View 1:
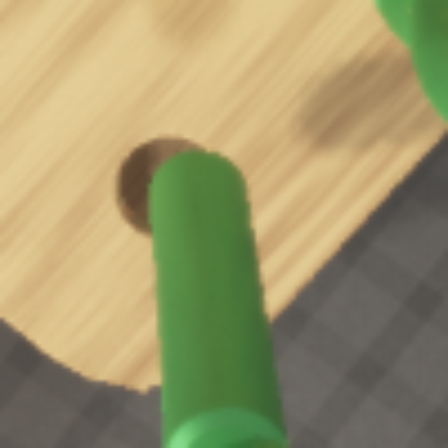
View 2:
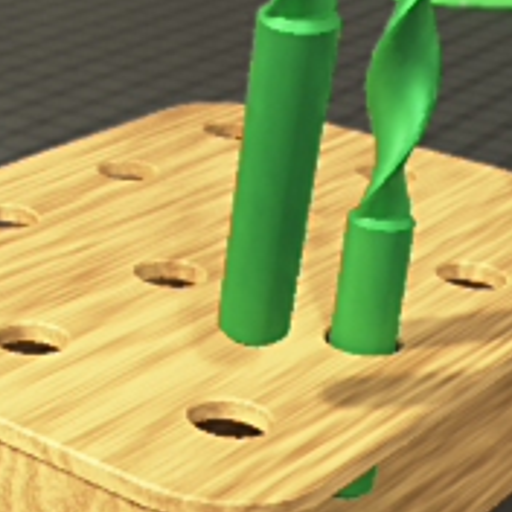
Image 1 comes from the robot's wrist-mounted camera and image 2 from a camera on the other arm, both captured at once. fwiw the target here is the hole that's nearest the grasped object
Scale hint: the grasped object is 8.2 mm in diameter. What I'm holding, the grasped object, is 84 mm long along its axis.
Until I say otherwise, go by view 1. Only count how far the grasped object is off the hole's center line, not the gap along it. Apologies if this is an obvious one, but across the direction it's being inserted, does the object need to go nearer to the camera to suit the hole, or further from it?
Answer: further

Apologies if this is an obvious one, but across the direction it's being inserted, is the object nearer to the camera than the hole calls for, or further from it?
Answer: nearer

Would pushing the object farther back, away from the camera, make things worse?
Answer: No

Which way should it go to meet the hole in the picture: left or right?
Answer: Left

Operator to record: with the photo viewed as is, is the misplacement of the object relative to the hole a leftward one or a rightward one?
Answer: Rightward

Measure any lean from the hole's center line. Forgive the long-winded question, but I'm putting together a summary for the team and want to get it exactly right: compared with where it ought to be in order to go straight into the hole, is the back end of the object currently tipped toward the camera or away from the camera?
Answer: Away
